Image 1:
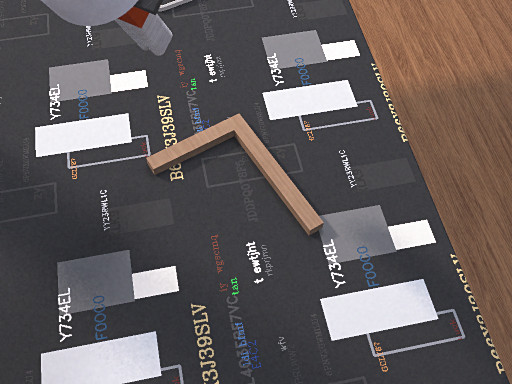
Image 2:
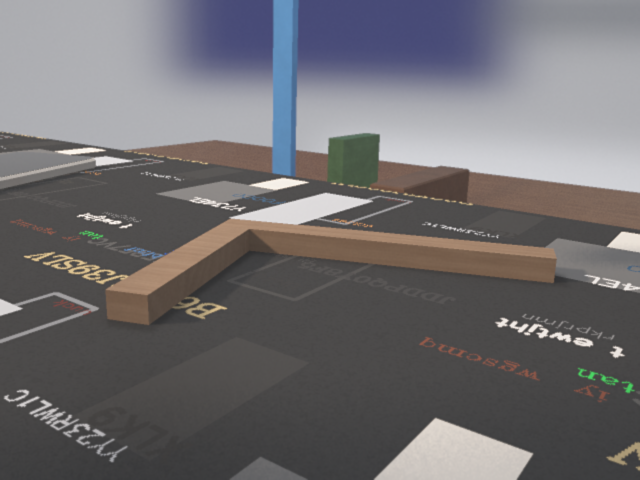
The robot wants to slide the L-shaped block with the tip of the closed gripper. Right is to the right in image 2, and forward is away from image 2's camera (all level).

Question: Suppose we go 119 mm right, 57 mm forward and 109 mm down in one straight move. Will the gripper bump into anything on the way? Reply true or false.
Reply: false
